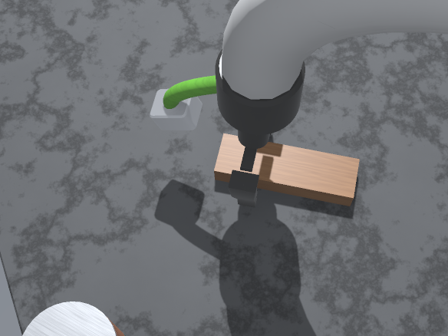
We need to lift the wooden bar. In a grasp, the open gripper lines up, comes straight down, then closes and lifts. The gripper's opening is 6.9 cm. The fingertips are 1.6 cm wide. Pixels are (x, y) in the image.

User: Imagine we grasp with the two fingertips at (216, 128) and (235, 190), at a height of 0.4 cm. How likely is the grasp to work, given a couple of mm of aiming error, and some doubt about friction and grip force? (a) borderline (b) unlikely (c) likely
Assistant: a
